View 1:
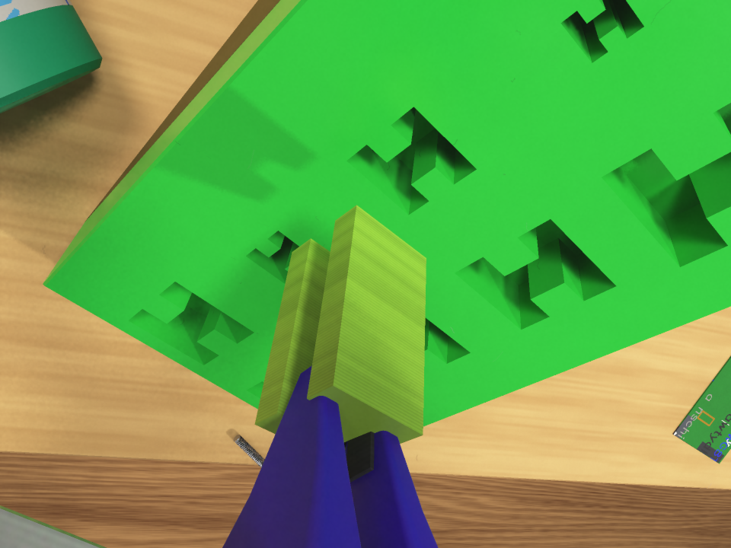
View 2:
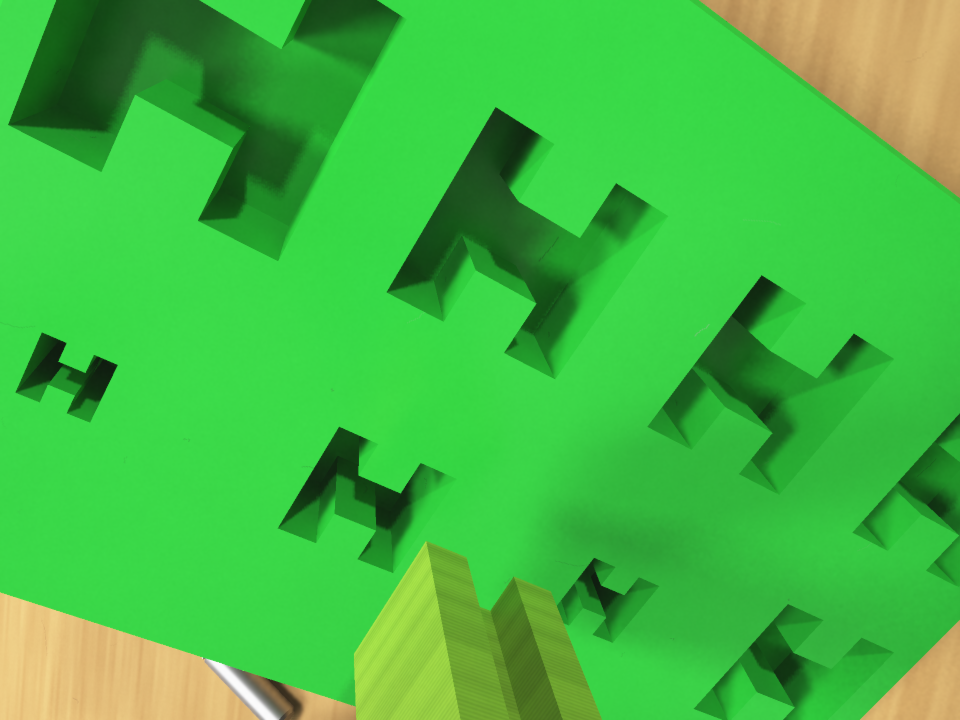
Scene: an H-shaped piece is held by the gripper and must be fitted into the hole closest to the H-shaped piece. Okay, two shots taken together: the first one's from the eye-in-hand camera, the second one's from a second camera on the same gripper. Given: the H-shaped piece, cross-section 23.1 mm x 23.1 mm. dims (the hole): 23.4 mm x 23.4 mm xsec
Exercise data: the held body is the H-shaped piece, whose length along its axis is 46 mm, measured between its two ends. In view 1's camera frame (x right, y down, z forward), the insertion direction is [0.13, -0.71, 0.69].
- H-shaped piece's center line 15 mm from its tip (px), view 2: (468, 693)
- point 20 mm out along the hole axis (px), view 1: (404, 215)

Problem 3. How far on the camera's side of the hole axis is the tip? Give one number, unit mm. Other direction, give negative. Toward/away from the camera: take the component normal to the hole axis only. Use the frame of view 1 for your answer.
-12

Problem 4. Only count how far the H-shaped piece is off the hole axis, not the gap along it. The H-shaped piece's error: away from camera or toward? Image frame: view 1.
Away from the camera.
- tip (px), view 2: (453, 622)
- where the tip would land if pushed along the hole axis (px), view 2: (440, 532)

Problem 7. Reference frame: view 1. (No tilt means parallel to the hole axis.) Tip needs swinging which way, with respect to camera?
Away from the camera.

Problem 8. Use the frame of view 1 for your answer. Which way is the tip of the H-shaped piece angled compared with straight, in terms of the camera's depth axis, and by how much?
Toward the camera, 2.8°
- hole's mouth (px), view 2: (367, 503)
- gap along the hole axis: 23 mm
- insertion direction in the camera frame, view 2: [-0.13, -0.42, 0.90]
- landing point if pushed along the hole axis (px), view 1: (370, 195)
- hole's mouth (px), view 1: (410, 165)
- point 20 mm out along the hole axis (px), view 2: (368, 578)

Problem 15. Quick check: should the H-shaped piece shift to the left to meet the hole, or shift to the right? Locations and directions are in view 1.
It should shift to the right.

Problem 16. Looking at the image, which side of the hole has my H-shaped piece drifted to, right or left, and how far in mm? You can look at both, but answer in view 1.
Left, 9 mm
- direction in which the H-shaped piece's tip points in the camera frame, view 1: [0.08, -0.75, 0.66]
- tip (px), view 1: (358, 255)

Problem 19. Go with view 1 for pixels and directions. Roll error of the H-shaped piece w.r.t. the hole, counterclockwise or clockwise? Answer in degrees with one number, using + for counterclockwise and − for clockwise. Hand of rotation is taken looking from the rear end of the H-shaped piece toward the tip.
0.0
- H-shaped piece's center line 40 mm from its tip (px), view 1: (341, 401)

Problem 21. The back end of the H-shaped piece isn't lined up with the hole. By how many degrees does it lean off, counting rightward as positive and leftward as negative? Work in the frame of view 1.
+3.1°

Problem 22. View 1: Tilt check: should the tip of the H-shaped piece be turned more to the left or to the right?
right
